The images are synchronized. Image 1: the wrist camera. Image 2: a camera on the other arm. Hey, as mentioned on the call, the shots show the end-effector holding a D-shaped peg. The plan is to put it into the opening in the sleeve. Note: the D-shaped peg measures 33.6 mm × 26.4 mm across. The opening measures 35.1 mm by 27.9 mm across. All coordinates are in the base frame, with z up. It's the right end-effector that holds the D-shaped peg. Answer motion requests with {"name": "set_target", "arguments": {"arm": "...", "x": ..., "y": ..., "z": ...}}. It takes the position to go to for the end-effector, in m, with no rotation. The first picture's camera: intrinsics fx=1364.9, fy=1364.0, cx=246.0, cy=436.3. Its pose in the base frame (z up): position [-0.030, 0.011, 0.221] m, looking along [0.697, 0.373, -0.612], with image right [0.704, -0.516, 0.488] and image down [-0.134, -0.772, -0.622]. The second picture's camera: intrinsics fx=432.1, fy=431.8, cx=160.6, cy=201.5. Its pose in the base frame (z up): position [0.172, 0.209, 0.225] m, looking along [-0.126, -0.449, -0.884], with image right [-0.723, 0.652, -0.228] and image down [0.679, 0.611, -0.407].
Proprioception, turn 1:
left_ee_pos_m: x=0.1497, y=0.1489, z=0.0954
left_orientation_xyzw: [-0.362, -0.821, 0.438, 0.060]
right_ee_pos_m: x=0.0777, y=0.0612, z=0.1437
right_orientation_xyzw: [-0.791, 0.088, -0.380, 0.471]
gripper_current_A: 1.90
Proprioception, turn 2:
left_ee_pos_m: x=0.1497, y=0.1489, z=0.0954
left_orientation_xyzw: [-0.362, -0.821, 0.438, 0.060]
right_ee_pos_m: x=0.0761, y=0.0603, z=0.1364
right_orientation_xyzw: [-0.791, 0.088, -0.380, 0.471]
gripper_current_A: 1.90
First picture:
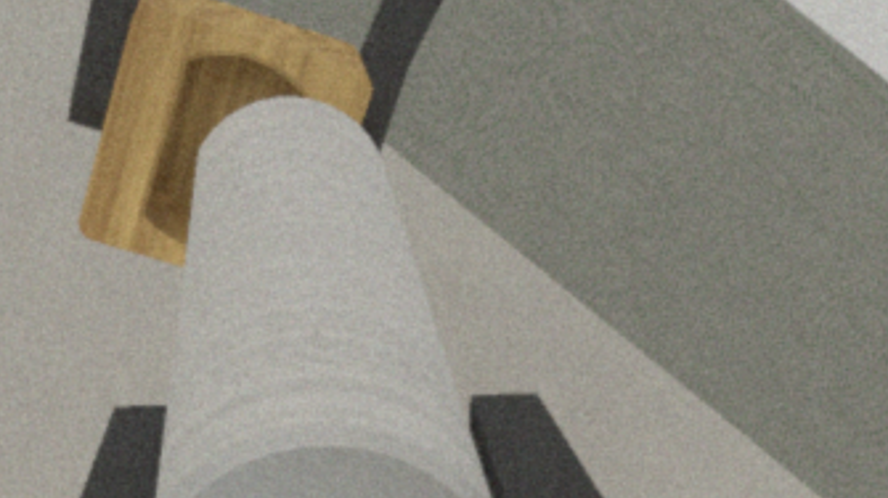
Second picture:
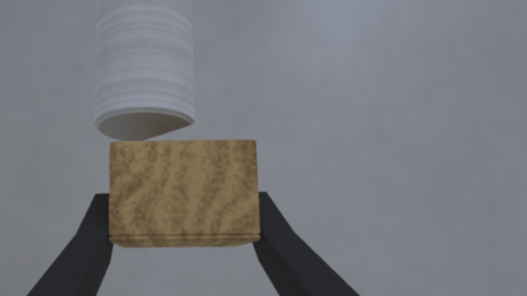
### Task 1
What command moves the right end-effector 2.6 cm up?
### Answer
{"name": "set_target", "arguments": {"arm": "right", "x": 0.0761, "y": 0.0603, "z": 0.1624}}

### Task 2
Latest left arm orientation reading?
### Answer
[-0.362, -0.821, 0.438, 0.060]
